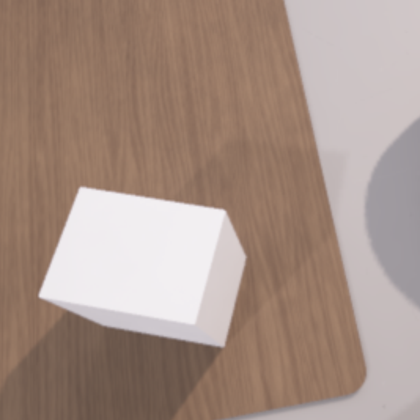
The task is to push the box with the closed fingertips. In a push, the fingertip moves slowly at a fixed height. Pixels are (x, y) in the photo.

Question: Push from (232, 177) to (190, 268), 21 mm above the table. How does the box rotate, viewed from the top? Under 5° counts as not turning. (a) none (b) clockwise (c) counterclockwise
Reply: b
